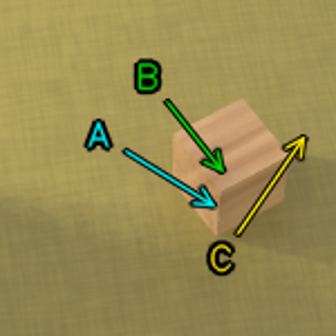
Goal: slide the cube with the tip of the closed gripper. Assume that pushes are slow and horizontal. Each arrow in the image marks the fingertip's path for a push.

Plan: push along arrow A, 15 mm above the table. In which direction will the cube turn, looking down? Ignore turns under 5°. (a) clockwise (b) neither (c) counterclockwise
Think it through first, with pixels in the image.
The push goes from (125, 151) to (213, 205).
In the image, it goes mostly right.
The center of mass is at (229, 167).
The push's line passes below the center of mass.
Pushing right, below the center of mass, turns it counterclockwise.
Answer: c
